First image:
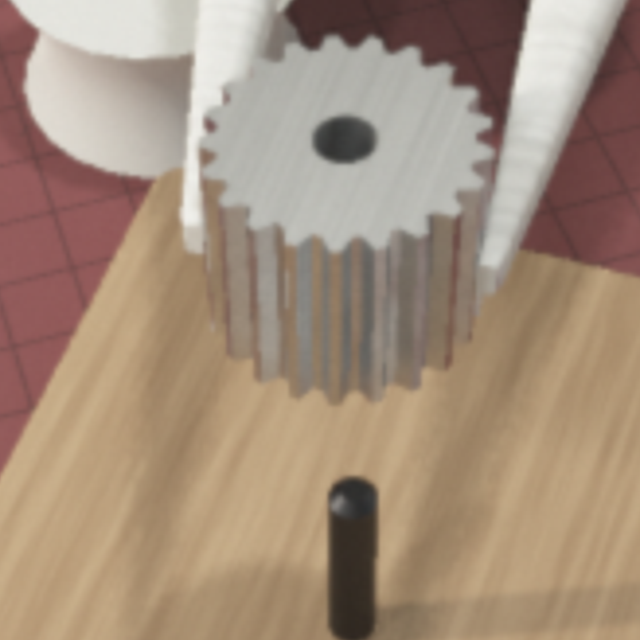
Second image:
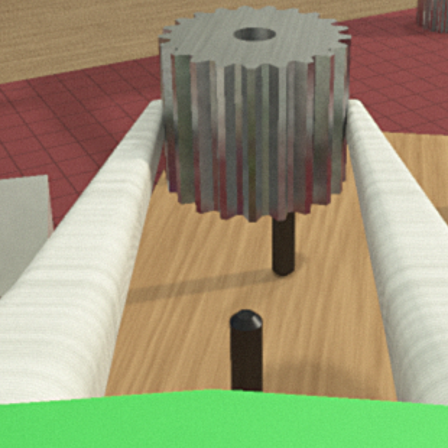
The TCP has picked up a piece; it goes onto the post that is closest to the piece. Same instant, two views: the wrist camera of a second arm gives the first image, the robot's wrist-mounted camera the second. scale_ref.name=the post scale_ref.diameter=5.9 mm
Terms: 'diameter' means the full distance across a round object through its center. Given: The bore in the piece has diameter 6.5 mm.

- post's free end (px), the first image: [353, 490]
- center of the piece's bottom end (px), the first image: [343, 296]
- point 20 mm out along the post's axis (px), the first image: [354, 384]
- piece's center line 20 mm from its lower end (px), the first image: [344, 166]
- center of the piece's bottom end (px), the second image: [255, 175]
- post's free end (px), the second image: [245, 314]
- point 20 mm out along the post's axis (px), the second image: [244, 215]
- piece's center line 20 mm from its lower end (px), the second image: [254, 57]
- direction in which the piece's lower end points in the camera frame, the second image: [0.01, 0.92, 0.39]
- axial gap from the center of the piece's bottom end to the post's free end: 29.6 mm
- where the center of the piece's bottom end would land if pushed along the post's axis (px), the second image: [256, 328]
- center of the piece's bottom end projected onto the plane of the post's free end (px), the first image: [342, 460]
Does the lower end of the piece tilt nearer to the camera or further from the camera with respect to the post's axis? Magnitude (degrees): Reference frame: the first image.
0°
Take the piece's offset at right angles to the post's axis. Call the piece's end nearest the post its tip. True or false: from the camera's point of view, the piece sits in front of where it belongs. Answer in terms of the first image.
False
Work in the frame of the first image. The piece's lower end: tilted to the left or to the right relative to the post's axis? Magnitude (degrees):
0°
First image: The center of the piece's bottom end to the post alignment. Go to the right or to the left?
right
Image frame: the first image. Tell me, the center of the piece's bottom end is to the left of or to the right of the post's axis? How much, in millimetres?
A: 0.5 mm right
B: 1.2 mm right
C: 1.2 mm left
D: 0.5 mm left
C
